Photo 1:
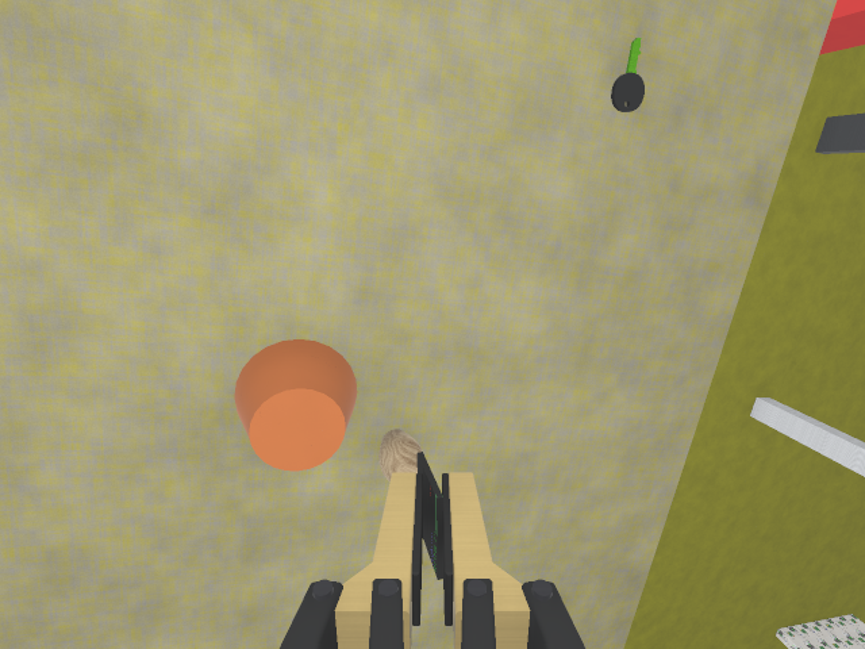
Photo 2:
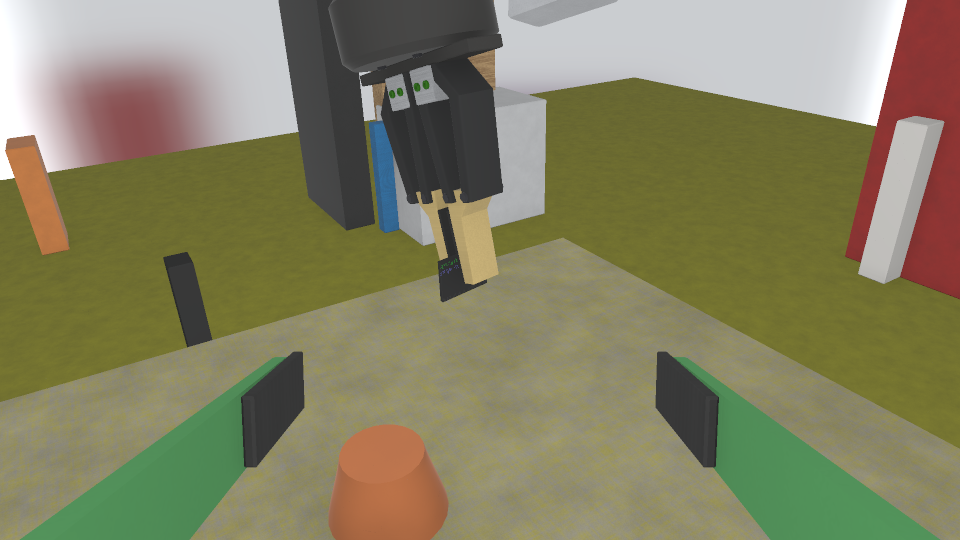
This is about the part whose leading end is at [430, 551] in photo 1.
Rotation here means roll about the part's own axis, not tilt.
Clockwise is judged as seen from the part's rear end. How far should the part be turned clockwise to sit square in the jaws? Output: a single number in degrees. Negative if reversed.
15.9
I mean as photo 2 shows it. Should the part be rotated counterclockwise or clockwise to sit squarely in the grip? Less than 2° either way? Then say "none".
counterclockwise
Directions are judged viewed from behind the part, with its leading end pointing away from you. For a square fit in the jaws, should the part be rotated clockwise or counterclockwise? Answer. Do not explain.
clockwise
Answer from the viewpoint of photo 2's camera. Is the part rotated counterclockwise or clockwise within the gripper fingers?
clockwise
